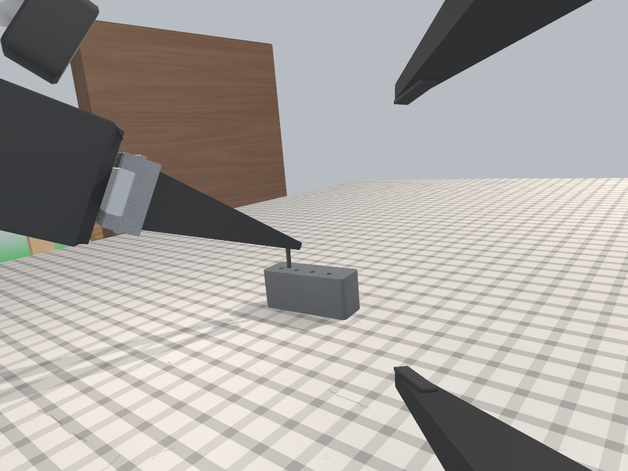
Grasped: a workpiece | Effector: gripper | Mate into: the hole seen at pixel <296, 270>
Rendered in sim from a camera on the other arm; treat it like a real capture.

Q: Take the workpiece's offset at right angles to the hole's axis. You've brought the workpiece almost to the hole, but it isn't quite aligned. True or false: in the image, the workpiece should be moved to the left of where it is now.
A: False
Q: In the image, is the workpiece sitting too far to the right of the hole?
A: No
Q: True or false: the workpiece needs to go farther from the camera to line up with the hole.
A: True
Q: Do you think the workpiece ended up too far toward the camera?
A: Yes
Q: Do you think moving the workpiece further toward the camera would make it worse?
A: Yes
